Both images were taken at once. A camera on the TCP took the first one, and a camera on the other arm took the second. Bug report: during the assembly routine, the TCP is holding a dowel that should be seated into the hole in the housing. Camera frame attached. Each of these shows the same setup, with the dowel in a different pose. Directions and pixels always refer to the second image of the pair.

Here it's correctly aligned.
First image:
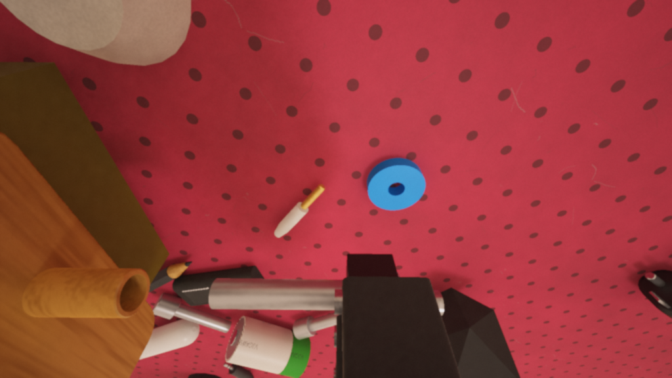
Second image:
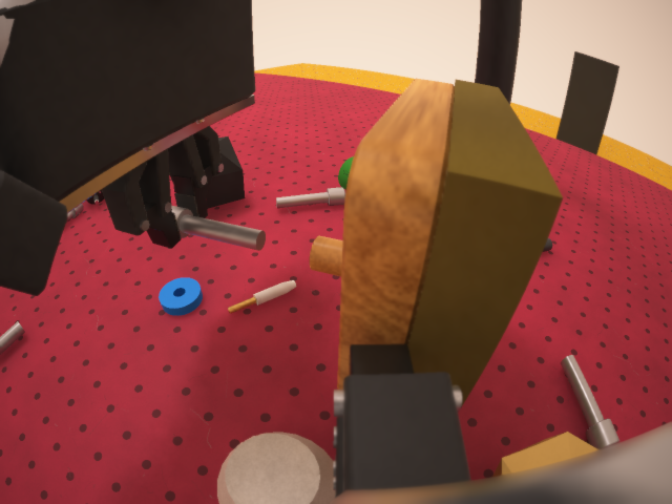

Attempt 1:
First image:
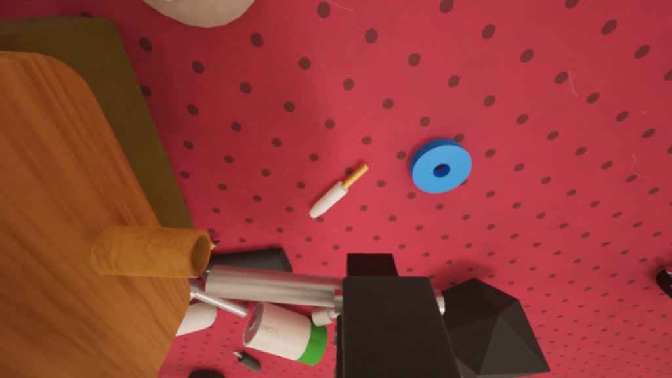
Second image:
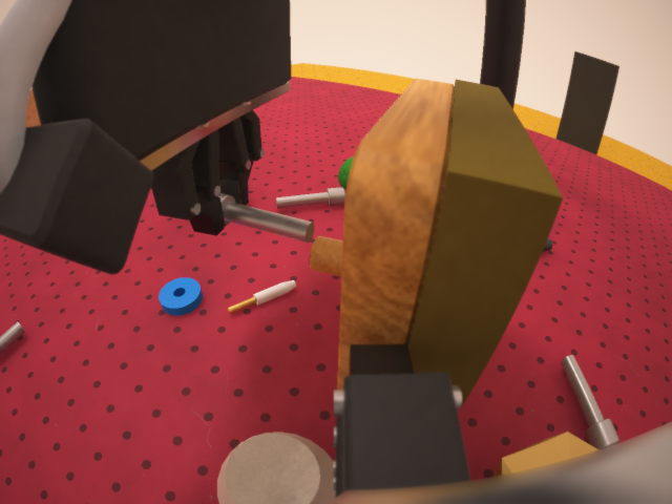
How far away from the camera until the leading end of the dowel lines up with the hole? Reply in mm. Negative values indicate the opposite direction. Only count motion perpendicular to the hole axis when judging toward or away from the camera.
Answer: -0.7
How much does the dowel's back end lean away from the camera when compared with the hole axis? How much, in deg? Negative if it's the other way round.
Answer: 3
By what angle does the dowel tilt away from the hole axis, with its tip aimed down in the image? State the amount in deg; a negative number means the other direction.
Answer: 3
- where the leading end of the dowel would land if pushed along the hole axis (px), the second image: [319, 234]
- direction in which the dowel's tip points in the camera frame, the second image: [0.92, 0.25, -0.29]

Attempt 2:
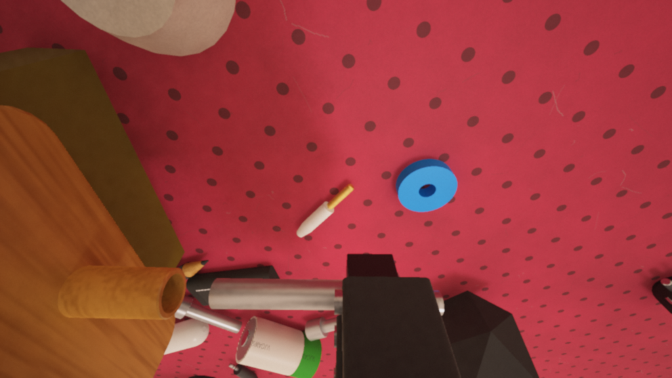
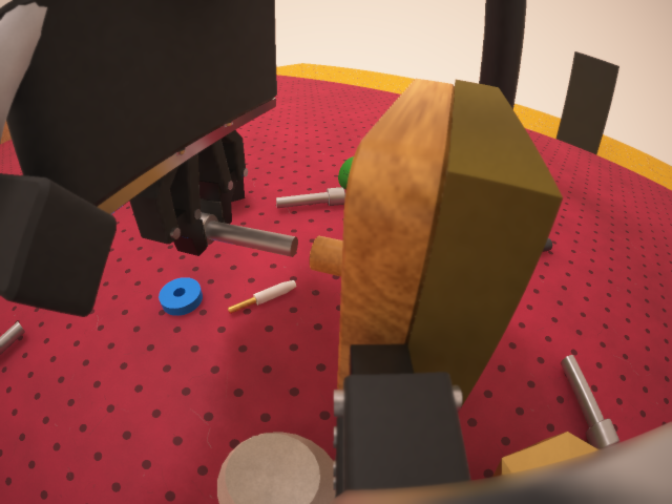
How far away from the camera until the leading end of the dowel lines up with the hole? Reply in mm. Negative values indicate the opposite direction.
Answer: -3.7
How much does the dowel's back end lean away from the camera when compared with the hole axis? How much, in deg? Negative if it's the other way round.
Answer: -1
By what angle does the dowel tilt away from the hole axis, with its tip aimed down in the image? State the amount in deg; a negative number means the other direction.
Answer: -1
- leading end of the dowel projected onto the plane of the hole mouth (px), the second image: [318, 252]
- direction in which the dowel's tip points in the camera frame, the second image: [0.96, 0.19, -0.22]

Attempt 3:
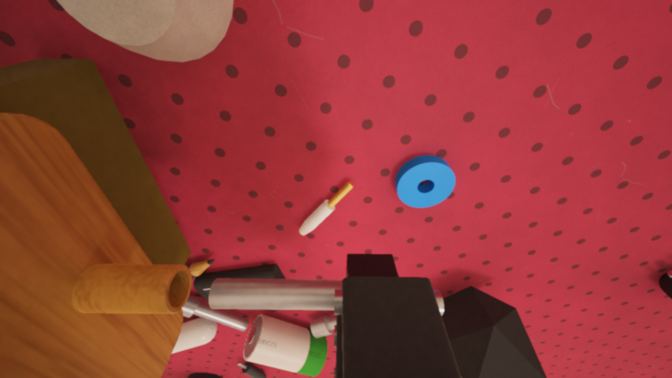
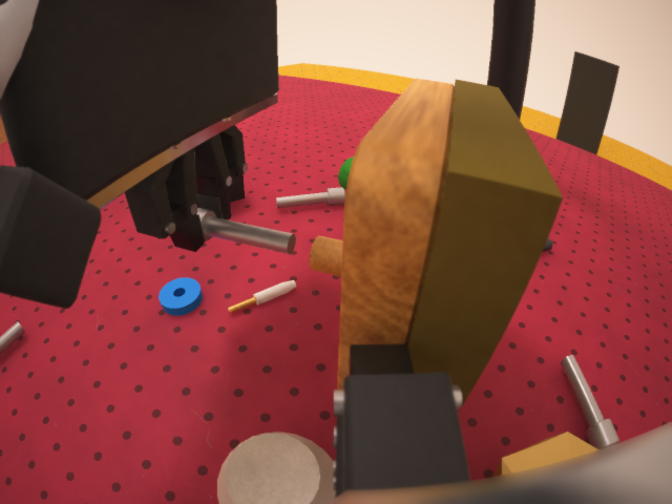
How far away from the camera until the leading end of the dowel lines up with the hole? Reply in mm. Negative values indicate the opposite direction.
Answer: -0.4
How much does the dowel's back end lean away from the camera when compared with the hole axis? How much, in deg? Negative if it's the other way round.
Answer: 0
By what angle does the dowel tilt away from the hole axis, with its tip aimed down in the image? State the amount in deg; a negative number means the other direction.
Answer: 0
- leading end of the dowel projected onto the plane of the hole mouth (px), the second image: [316, 249]
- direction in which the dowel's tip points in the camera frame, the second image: [0.95, 0.21, -0.24]

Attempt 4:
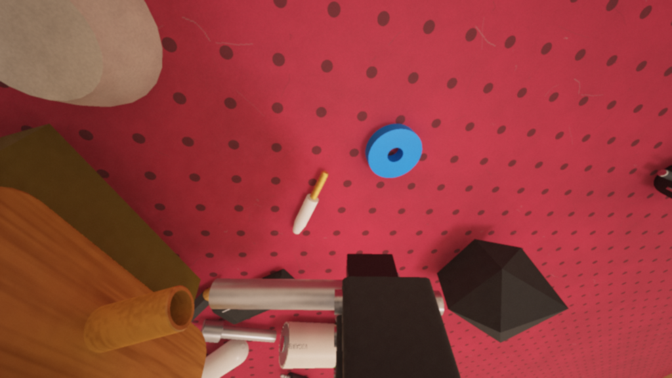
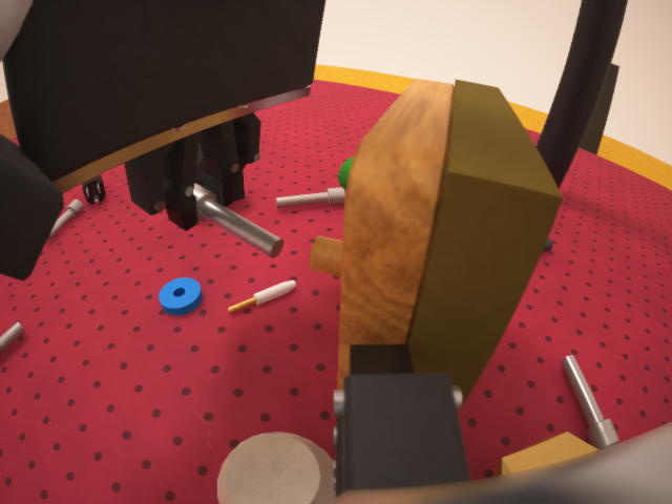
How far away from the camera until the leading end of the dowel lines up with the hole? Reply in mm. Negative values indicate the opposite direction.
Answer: 5.2
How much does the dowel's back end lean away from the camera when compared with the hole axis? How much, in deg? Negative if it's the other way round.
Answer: 4
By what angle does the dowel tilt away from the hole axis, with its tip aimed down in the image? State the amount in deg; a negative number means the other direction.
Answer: 15
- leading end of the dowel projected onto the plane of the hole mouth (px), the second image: [310, 256]
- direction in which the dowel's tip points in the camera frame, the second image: [0.84, 0.45, -0.31]

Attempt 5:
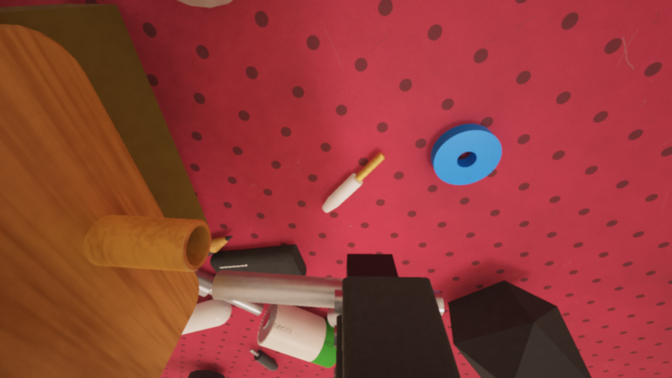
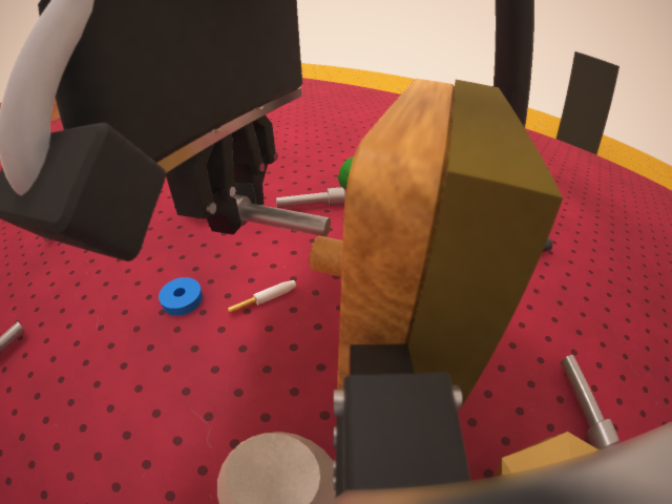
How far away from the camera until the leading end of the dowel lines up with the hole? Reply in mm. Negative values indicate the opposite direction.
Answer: -14.1
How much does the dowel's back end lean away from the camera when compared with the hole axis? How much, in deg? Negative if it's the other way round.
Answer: 0
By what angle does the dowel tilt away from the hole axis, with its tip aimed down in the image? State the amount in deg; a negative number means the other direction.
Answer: 0
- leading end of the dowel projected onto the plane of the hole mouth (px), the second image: [329, 227]
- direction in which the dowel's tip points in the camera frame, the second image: [0.95, 0.21, -0.24]
